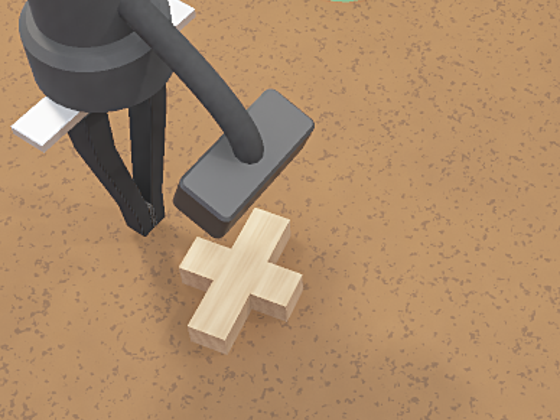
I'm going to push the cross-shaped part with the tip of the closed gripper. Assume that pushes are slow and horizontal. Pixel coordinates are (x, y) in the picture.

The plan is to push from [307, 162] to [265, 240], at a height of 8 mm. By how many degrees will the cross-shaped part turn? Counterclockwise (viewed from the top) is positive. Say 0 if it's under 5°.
0
